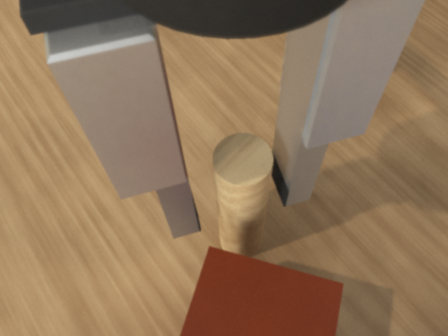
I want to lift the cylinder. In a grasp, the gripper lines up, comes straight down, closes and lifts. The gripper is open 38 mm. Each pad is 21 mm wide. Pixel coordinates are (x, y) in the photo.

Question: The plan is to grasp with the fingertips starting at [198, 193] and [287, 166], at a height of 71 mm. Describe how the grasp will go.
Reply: It's held firmly, and lifts cleanly.
